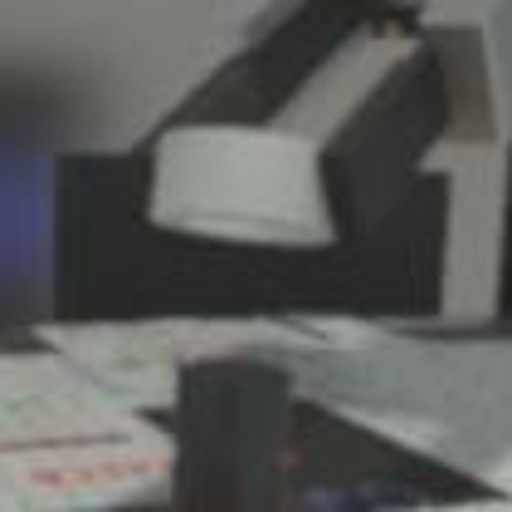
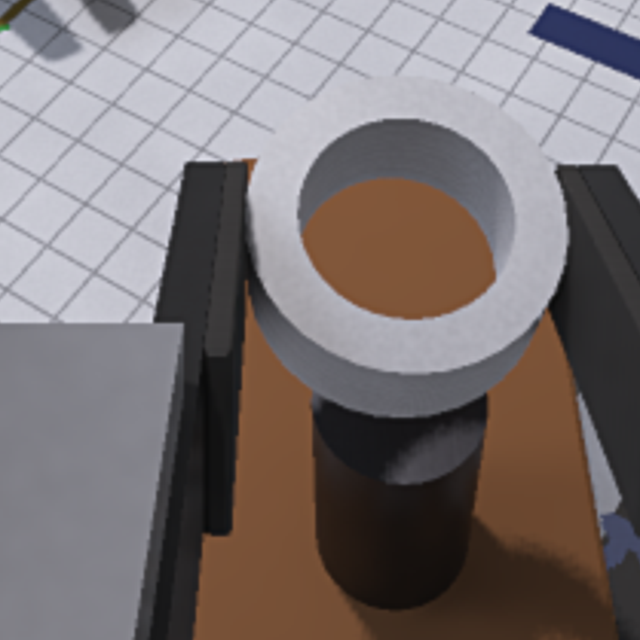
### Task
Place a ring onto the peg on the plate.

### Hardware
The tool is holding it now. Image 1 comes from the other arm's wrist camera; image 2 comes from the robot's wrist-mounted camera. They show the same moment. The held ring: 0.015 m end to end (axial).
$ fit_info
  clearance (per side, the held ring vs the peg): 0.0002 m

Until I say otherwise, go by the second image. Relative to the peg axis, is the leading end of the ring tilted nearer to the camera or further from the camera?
further
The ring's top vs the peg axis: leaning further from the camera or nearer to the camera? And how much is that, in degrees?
11.4° nearer
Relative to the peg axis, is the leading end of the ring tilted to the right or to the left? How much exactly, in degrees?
3.7° left
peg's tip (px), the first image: (233, 370)
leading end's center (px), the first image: (242, 228)
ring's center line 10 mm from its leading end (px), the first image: (248, 174)
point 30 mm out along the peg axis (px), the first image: (240, 209)
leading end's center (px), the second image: (395, 269)
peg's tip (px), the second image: (399, 399)
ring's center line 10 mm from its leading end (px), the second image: (402, 233)
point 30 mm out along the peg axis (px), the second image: (407, 262)
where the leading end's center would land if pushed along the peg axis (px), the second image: (389, 389)
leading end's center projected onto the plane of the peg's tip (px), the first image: (235, 372)
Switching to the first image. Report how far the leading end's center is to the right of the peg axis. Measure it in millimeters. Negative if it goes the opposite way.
0
